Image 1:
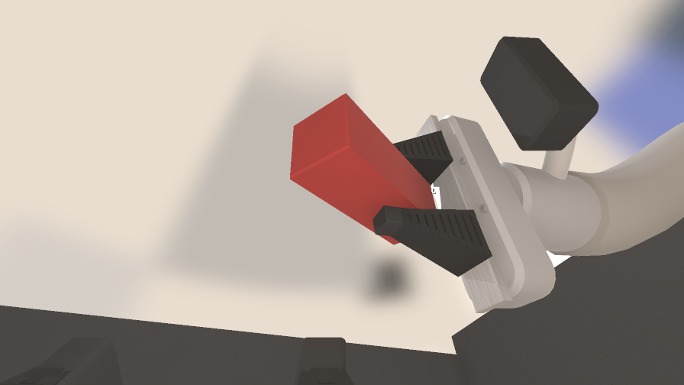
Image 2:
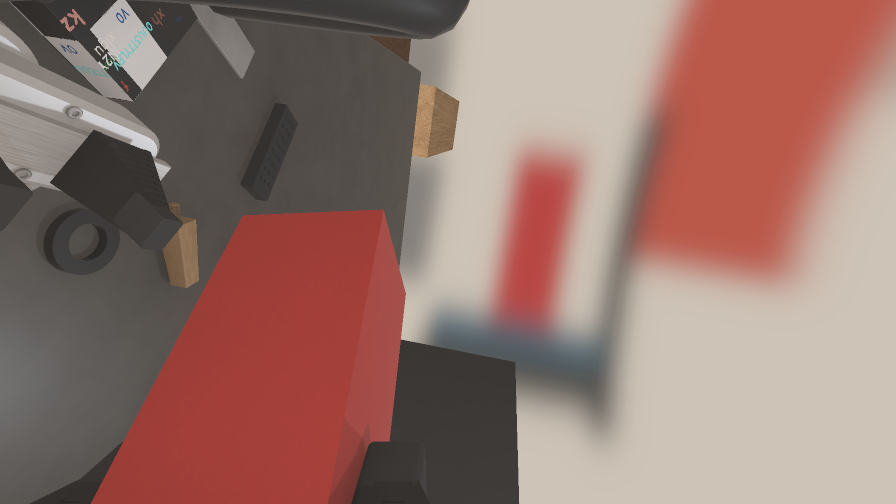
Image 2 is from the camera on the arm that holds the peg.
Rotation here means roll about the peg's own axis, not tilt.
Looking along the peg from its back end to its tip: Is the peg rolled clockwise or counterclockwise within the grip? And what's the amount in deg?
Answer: Counterclockwise, 3°
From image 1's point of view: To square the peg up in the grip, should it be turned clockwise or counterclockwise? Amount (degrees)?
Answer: Counterclockwise, 3°
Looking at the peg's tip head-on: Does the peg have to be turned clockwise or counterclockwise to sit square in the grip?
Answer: Counterclockwise
